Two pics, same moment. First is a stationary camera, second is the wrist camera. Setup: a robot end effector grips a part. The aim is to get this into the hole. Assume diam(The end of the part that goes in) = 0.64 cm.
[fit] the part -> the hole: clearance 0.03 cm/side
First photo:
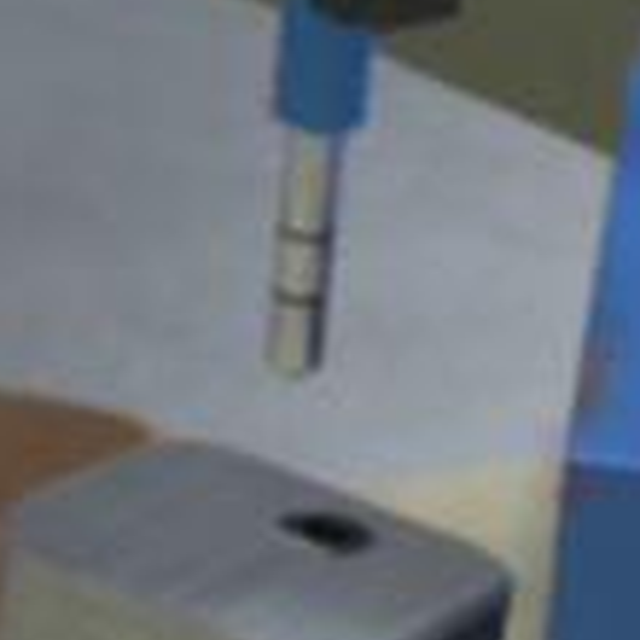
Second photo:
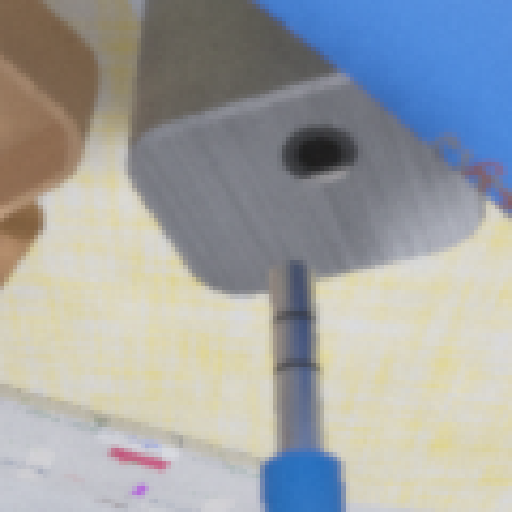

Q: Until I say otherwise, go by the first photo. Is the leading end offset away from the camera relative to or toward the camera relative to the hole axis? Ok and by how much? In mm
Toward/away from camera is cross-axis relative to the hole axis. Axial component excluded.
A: Away, 1 mm
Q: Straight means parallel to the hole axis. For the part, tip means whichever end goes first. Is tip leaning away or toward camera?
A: away
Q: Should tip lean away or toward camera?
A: toward
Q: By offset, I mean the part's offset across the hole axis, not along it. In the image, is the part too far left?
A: Yes
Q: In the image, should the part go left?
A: No
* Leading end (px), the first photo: [293, 368]
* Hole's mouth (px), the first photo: [325, 532]
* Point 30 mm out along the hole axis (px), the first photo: [367, 283]
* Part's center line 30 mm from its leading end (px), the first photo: [318, 115]
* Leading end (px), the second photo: [291, 269]
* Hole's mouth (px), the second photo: [319, 154]
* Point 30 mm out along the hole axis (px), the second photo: [332, 313]
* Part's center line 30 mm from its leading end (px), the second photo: [301, 467]
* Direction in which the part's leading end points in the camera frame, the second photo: [0.00, -0.89, 0.45]
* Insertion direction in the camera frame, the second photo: [0.01, -0.85, 0.52]
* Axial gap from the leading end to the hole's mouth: 19 mm
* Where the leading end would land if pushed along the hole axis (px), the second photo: [286, 176]
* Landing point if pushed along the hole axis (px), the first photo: [268, 520]
